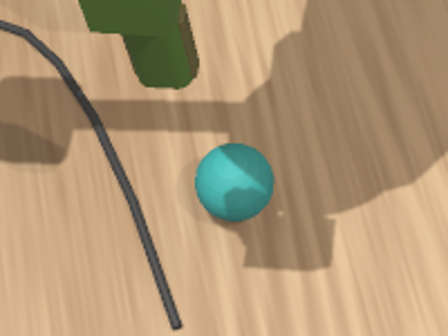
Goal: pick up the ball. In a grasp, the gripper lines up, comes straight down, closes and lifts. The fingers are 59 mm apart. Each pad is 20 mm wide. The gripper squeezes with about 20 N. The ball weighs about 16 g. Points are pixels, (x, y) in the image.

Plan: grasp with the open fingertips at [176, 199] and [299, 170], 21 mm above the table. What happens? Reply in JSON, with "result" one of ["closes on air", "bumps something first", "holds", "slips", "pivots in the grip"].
{"result": "holds"}
